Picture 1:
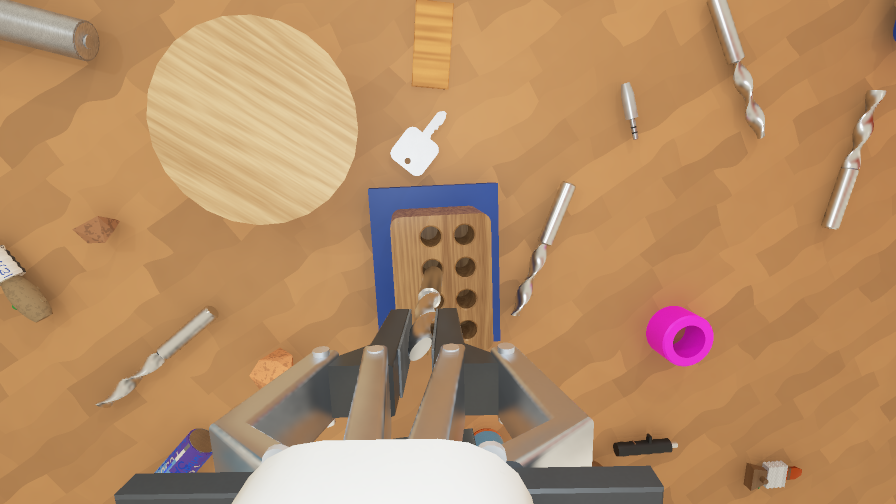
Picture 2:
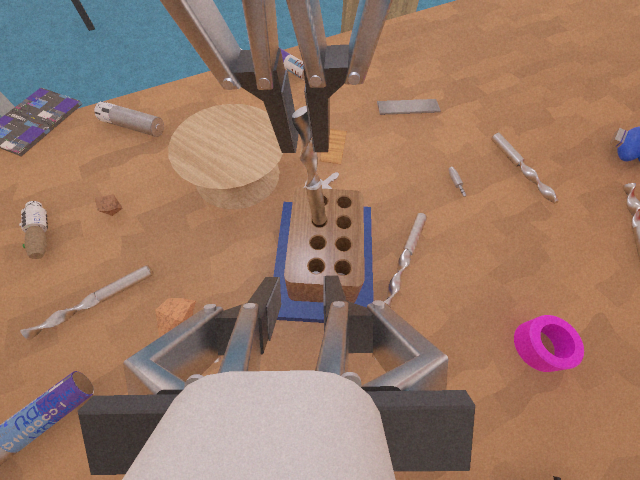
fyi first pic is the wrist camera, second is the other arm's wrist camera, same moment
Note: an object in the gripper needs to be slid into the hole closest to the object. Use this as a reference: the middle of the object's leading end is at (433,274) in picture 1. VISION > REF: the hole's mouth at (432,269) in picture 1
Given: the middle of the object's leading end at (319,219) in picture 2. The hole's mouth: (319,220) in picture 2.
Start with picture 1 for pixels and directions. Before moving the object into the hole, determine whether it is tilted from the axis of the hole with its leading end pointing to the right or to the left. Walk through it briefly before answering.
Leading end at (433,274)
50 mm back along its center line: (428,304)
If it were straight, that would be at (441,303)
The difference has a component of 13.6 px to the left
At about 2.29 px/mm, that's 13.6 / 2.29 = 5.9 mm
Its back end leans asin(5.9 / 50) = 7° that way, so its leading end points to the right
Final answer: Right
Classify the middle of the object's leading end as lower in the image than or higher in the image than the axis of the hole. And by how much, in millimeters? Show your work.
Leading end at (433,274), hole at (432,269)
Gap along the axis ≈ 3.9 mm
Pushed straight in, it lands at (432,273)
Its miss has a component of 3.1 px toward the bottom of the picture
Scale that way ≈ 1.74 px/mm
Offset = 3.1 / 1.74 = 1.8 mm
Final answer: Lower, 1.8 mm
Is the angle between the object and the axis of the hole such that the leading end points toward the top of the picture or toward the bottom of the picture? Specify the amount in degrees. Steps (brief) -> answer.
Leading end at (433,274)
50 mm back along its center line: (428,304)
If it were straight, that would be at (441,303)
The difference has a component of 0.0 px toward the bottom of the picture
At about 2.19 px/mm, that's 0.0 / 2.19 = 0.0 mm
Its back end leans asin(0.0 / 50) = 0° that way
Final answer: 0°
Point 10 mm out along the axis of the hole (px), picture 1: (433,274)
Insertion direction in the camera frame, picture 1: [-0.11, -0.20, 0.97]
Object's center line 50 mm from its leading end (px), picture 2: (311,175)
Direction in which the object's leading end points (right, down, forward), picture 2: [0.09, 0.49, 0.87]
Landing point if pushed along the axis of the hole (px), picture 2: (319,222)
